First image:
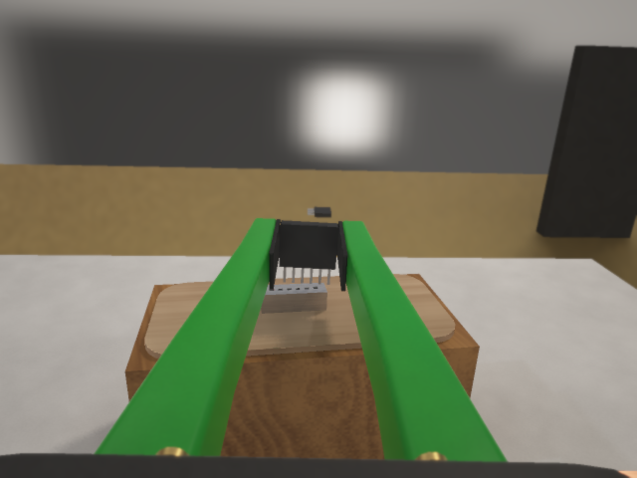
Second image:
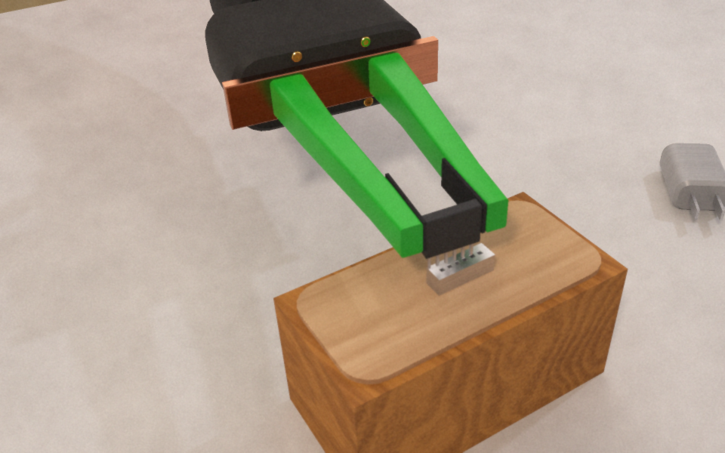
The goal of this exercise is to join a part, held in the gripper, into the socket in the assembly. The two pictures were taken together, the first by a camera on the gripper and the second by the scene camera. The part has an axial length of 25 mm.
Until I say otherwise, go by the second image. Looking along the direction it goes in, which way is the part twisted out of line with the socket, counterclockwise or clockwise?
It's twisted 9° clockwise out of line.
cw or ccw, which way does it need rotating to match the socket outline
ccw
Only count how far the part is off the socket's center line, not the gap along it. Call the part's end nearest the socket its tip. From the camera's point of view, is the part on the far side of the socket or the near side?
The near side
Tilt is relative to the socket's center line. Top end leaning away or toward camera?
toward
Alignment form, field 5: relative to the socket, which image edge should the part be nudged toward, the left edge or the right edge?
Right edge
